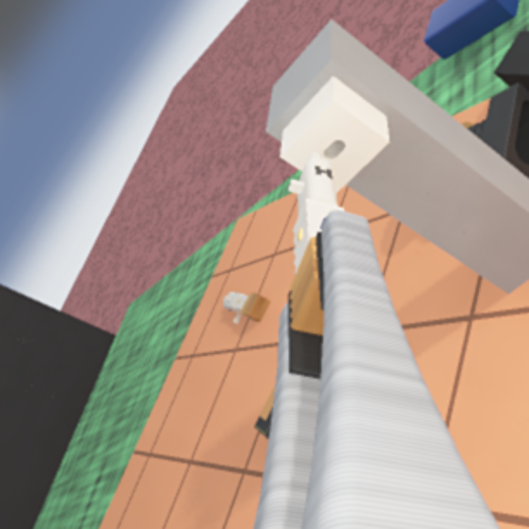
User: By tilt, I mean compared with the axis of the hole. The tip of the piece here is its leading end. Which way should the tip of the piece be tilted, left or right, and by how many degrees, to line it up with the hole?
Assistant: Right, 4 degrees

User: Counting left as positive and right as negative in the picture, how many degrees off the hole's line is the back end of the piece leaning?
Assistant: -4°

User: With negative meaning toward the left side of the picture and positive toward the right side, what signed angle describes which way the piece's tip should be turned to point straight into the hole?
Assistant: +4°

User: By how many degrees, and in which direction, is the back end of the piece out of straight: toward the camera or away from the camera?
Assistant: 6°, toward the camera

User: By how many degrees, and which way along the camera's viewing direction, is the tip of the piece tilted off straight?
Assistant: 6° away from the camera

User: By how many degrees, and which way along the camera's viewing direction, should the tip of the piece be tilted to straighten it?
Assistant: 6° toward the camera

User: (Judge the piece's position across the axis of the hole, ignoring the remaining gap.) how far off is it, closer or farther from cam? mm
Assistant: farther, 2.1 mm

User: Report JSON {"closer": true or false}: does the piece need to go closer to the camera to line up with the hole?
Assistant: {"closer": true}

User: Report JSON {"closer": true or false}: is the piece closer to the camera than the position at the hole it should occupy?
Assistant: {"closer": false}

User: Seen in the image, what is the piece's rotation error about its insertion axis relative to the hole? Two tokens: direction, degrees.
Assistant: anticlockwise 20

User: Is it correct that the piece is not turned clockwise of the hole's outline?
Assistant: Yes

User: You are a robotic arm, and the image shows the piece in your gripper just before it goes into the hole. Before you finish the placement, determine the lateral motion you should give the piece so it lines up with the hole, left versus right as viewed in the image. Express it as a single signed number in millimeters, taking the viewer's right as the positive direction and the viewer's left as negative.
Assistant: +4.8 mm
